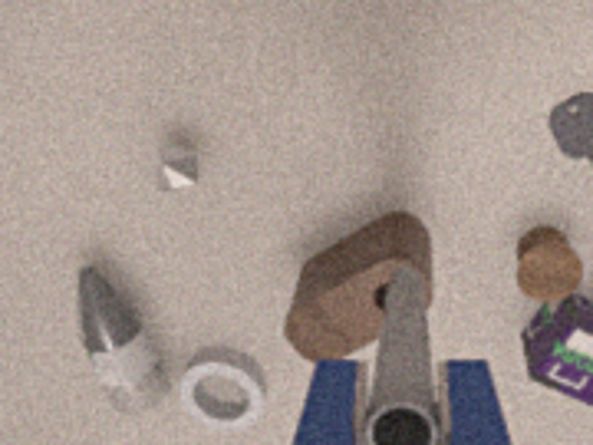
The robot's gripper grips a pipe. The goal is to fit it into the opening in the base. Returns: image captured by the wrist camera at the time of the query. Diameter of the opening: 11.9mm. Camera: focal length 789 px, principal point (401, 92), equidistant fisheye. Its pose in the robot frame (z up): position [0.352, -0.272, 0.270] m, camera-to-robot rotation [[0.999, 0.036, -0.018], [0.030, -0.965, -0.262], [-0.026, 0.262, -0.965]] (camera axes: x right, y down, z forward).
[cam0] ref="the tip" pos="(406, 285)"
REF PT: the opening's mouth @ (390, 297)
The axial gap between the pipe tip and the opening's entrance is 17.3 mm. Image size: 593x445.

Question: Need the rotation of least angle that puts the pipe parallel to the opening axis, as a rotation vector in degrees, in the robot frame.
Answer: [19, 0, 0]

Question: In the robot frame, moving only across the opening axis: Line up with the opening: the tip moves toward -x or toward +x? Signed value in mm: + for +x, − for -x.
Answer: -5.1

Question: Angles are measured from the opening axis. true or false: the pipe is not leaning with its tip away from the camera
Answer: false

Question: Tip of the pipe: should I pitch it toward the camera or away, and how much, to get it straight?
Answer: Toward, 19°

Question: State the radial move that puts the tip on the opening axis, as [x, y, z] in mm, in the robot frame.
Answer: [-5.1, -14.8, 0.0]

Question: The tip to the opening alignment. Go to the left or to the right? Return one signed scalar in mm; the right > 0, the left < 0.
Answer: -4.8

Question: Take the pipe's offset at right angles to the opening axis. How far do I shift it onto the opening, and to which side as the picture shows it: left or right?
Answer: 4.8 mm to the left

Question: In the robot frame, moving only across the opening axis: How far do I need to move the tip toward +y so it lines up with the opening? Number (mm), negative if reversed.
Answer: -14.8

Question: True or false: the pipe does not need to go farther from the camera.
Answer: False

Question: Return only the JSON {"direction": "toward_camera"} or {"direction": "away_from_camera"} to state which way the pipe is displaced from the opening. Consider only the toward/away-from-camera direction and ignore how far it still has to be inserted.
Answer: {"direction": "toward_camera"}

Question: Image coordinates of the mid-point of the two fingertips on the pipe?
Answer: (401, 419)

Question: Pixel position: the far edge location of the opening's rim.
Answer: (389, 312)

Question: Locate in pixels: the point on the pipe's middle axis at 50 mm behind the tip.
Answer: (405, 320)

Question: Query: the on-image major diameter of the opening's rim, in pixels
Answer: 35 px

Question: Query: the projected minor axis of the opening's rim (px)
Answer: 30 px

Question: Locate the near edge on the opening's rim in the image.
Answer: (391, 282)

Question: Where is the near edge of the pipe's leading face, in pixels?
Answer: (407, 267)

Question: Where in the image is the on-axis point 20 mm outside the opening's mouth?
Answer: (388, 329)

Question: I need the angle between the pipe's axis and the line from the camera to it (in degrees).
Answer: 10 deg

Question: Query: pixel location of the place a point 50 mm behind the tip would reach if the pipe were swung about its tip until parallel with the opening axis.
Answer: (401, 380)

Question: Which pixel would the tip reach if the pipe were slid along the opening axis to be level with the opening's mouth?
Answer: (407, 259)
